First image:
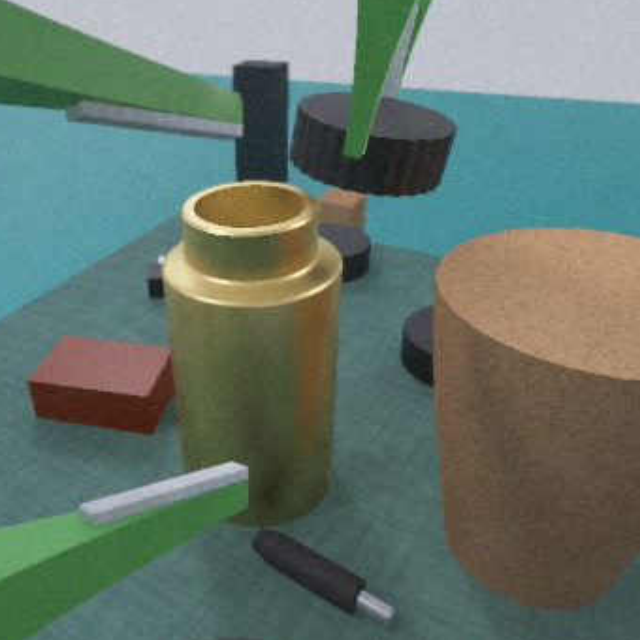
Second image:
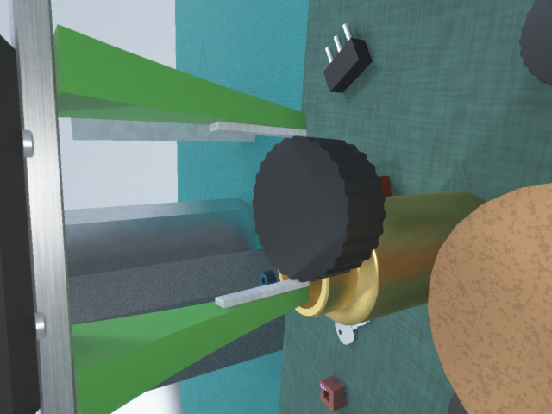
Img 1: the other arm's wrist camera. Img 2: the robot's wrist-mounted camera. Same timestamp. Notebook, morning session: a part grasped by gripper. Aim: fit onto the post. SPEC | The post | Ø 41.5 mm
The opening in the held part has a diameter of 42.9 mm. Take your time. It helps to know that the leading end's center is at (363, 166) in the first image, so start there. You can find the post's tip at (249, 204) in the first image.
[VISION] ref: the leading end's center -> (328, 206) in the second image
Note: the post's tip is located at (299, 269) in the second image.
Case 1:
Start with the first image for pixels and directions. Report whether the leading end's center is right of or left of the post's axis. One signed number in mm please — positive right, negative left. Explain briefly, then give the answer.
Leading end at (363, 166), post at (249, 204)
Gap along the axis ≈ 4.0 mm
Pushed straight on, it lands at (362, 178)
Its miss has a component of 112.7 px right
Scale that way ≈ 3.26 px/mm
Offset = 112.7 / 3.26 = 34.6 mm
Answer: 34.6
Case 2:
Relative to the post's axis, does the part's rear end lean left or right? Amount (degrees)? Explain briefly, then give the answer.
Leading end at (363, 166)
10 mm back along its center line: (370, 135)
If it were straight, that would be at (365, 135)
The difference has a component of 5.4 px right
At about 3.34 px/mm, that's 5.4 / 3.34 = 1.6 mm
Its rear end leans asin(1.6 / 10) = 9° that way, so its leading end points left
Answer: 9° right
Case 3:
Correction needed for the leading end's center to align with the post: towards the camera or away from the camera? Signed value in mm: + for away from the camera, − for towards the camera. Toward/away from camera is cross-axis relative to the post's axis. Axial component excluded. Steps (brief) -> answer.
The first image: leading end at (363, 166), post at (249, 204)
The second image: leading end at (328, 206), post at (299, 269)
Let g be the gap along the axis, d the offset away from the first image's camera, and s the offset to the right in the first image
s ≈ 34.5 mm
In the first image it looks 10.6 mm out along the axis: 0.93 g + 0.37 d - 0.04 s = 10.6
In the second image it looks -19.6 mm across the axis (down is positive): -1.0 d + 0.05 s = -19.6
Solving: g = 4.4 mm, d = 21.3 mm
Answer: -21.3
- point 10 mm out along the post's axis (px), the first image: (248, 173)
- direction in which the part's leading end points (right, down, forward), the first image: [-0.08, 0.84, 0.54]
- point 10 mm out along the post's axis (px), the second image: (279, 273)
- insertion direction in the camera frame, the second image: [0.88, -0.08, 0.47]
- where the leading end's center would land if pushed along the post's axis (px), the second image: (337, 205)
